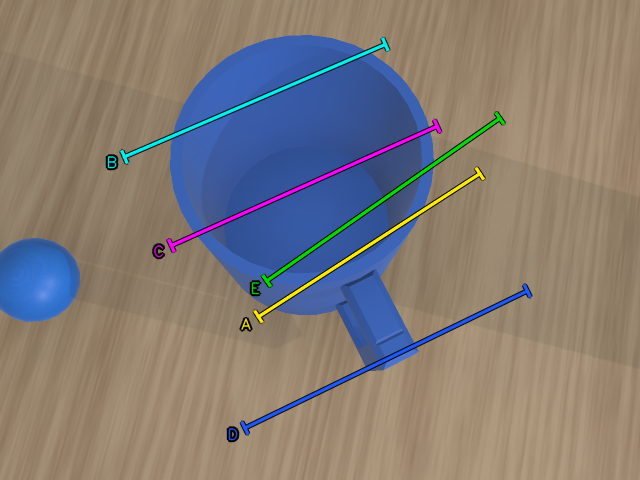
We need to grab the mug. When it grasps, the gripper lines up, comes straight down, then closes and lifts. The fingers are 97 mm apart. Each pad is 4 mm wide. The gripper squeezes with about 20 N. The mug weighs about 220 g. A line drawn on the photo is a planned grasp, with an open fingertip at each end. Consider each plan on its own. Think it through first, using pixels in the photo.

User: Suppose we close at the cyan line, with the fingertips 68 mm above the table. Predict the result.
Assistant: Open fingertips: [124, 156] and [385, 44]
Way in: clear.
The fingers overlap it by 23 mm from their tips.
They only catch its edge, so the first finger pushes it aside.
Answer: A finger catches its edge, and pushes it aside.

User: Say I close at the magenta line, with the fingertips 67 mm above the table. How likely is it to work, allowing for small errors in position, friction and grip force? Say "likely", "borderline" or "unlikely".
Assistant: Open fingertips: [171, 245] and [437, 126]
Way in: clear.
The fingers overlap it by 23 mm from their tips.
Width at the pads: 76 mm
Once gripped, the pads press on it head-on.
Weight: about 220 g
Center of mass: [312, 216], 4 mm horizontally from the middle of where it's gripped
The pads can hold that.
Answer: likely

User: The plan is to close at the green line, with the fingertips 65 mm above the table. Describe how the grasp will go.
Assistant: Open fingertips: [266, 280] and [499, 118]
Way in: a finger hits the mug at [259, 275].
Answer: A finger hits the mug on the way in.
